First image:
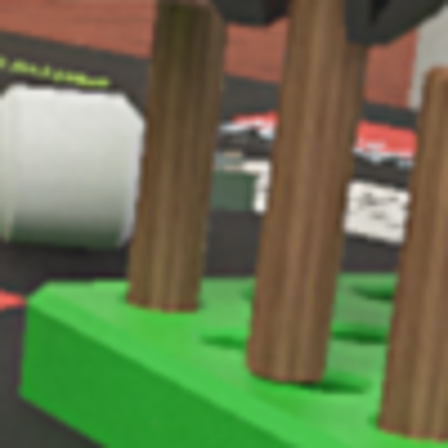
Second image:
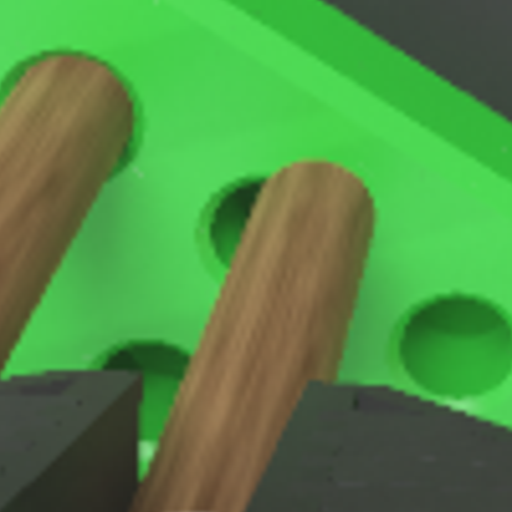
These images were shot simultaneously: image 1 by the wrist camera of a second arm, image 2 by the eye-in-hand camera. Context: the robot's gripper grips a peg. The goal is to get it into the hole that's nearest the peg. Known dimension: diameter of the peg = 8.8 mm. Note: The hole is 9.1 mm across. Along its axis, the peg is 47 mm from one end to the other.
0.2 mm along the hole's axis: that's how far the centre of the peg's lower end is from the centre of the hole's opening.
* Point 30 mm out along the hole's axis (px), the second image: (198, 465)

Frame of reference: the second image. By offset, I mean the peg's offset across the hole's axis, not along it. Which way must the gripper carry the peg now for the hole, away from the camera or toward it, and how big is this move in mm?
Away from the camera, 3.7 mm.

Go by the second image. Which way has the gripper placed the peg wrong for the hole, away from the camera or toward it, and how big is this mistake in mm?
Toward the camera, 3.7 mm.
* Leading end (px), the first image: (283, 376)
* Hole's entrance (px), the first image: (324, 380)
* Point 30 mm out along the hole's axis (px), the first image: (360, 102)
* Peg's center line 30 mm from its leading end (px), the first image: (320, 97)
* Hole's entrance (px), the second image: (269, 240)
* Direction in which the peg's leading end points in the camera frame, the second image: [0.01, -0.35, 0.94]
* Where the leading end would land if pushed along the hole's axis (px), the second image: (318, 208)
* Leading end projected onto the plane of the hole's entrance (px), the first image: (283, 378)
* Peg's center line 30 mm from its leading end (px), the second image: (248, 419)
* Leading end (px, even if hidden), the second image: (317, 209)
